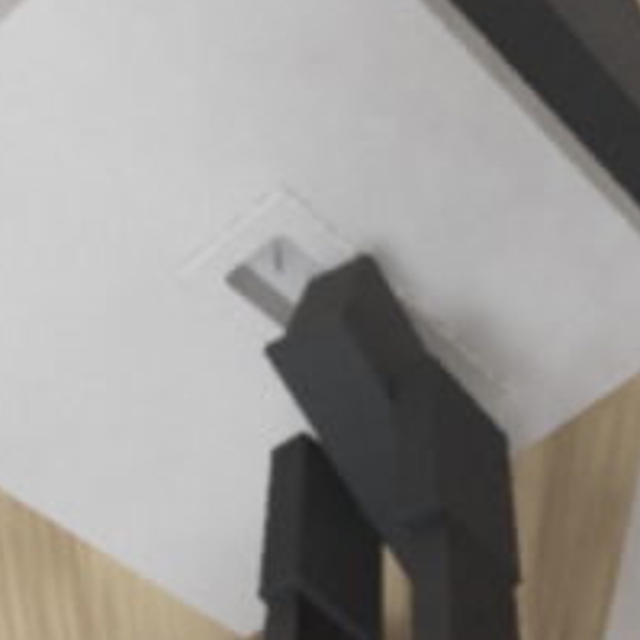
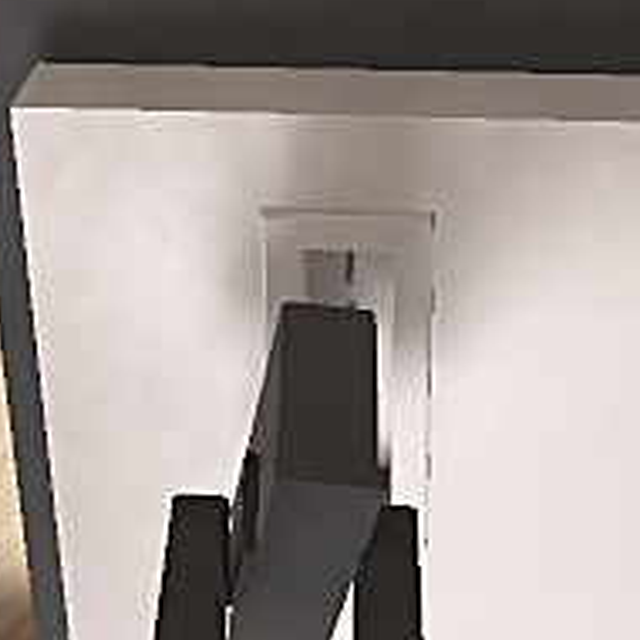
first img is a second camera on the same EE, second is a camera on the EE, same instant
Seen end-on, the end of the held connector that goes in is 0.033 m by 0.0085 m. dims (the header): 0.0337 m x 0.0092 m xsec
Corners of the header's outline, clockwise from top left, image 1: (220, 279), (280, 230), (470, 392), (412, 433)
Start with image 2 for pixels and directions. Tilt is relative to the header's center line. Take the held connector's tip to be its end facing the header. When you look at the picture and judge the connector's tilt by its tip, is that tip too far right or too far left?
The tip is too far left.
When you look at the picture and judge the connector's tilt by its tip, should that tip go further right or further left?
The tip should go further right.
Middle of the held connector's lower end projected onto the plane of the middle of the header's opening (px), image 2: (308, 356)
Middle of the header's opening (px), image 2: (347, 393)
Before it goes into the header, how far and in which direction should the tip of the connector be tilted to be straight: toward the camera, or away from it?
19° away from the camera
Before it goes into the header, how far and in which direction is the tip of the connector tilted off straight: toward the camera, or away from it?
19° toward the camera
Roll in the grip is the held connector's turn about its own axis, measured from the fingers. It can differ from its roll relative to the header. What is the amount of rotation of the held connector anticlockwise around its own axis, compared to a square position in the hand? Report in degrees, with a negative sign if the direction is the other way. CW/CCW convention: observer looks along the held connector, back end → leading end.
-7
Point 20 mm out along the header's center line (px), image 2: (332, 530)
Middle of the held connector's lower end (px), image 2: (301, 408)
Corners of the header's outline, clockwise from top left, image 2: (298, 249), (393, 252), (391, 525), (305, 521)
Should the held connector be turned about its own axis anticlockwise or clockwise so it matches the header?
Anticlockwise
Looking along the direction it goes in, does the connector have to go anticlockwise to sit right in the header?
Yes
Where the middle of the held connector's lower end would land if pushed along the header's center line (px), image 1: (400, 340)
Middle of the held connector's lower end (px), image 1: (409, 386)
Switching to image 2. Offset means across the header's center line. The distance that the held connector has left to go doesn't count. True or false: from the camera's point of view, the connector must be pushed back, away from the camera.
True
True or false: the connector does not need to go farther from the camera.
False
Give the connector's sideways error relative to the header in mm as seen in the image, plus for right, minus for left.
-4.3 mm
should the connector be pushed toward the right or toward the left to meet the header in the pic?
toward the right
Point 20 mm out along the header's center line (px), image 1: (370, 456)
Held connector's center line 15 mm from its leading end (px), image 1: (390, 455)
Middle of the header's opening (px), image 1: (351, 338)
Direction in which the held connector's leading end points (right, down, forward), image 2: [0.03, -0.69, 0.72]
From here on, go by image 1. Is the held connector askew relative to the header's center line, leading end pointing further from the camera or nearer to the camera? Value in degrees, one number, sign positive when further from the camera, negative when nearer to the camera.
14
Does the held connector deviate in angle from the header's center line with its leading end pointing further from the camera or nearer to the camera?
Further
